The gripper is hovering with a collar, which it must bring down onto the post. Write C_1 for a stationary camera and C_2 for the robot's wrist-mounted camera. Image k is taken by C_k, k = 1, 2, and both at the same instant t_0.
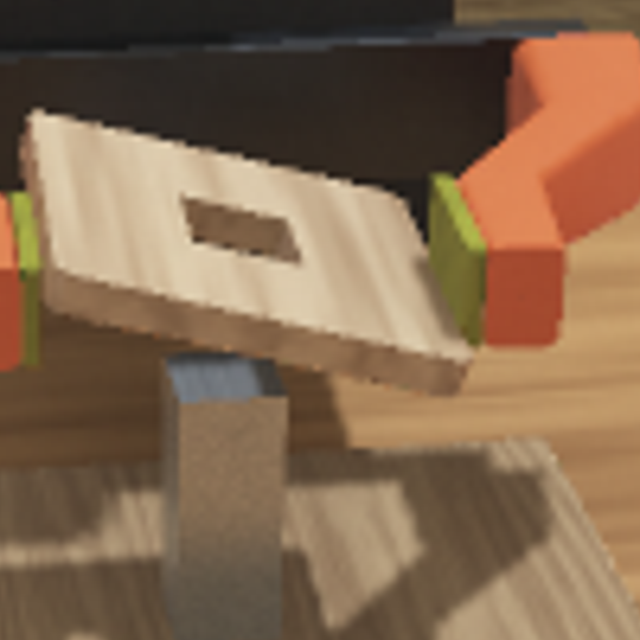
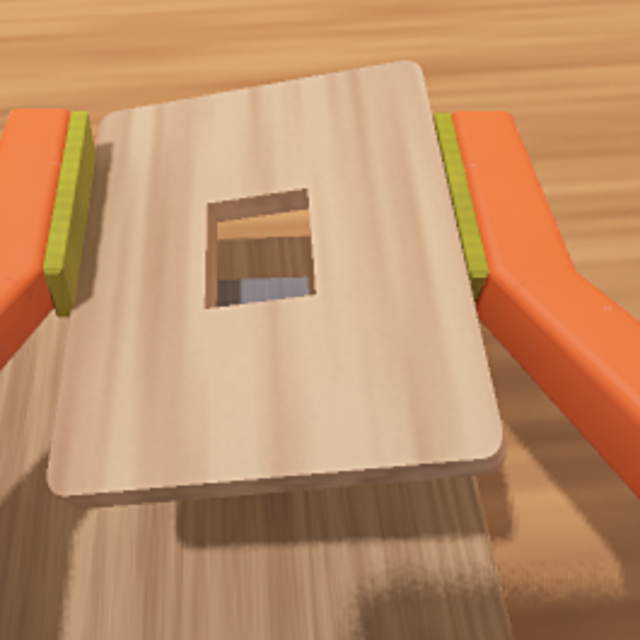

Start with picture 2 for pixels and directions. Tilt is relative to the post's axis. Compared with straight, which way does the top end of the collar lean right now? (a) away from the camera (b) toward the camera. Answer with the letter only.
b

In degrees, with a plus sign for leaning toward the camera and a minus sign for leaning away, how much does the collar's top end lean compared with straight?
+2°

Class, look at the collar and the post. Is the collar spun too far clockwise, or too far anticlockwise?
clockwise

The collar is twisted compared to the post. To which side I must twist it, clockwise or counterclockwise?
Counterclockwise

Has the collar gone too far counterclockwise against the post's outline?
No

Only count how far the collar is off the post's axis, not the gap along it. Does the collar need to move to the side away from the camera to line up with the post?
No

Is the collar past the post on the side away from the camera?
Yes

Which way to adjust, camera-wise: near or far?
Near.

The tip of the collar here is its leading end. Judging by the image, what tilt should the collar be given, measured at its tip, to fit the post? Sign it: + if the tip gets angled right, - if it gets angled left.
-16°

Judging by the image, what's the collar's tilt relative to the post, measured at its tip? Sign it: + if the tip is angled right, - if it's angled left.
16°

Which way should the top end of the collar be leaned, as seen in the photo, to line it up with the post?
Right
